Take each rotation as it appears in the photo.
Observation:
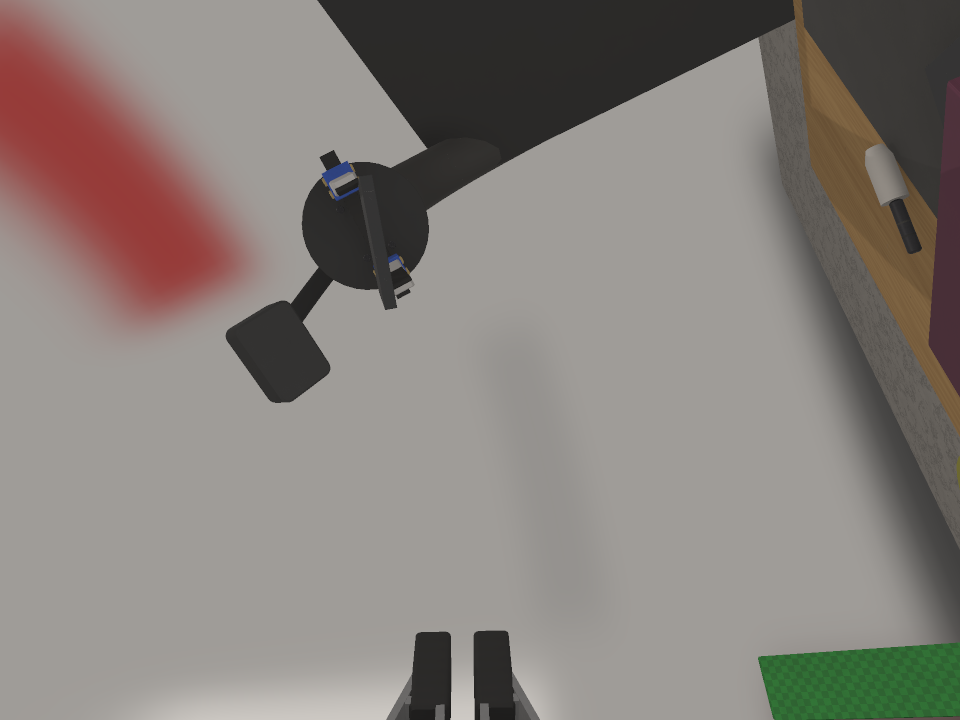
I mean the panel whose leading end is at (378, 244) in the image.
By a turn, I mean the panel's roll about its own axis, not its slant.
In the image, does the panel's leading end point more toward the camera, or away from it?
Toward
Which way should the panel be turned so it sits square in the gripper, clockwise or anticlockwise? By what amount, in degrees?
18 deg anticlockwise
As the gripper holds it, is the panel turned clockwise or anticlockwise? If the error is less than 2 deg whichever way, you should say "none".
Clockwise
